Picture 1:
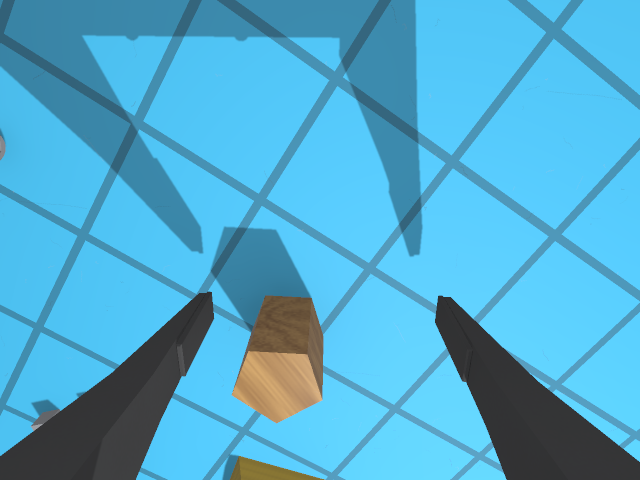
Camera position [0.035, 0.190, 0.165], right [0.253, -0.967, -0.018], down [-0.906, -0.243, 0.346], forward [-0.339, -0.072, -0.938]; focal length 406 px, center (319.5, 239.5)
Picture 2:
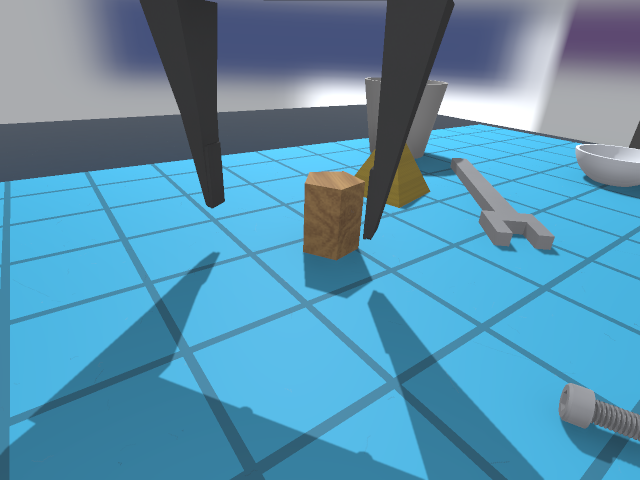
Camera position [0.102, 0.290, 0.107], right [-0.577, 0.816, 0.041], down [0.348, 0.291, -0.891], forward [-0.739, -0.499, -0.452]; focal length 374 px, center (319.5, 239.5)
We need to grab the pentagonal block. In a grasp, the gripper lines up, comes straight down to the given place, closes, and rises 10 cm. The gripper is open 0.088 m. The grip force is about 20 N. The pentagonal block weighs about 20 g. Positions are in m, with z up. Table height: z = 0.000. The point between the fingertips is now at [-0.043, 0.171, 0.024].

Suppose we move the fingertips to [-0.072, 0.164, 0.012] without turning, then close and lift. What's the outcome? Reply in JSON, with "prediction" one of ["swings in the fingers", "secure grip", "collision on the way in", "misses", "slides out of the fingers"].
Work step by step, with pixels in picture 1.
Open fingertips: [224, 350] and [421, 354]
Their height above the table: 0.012 m
Way in: clear.
The fingers overlap it by 0.030 m from their tips.
Width at the pads: 0.033 m
Once gripped, the pads press on it head-on.
Weight: about 20 g
Center of mass: [283, 351], 0.007 m horizontally from the middle of where it's gripped
The pads can hold that.
Answer: {"prediction": "secure grip"}

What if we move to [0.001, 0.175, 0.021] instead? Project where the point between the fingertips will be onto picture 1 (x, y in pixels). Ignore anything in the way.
[345, 197]

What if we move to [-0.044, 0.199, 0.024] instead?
[254, 290]

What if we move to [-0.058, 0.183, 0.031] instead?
[282, 341]
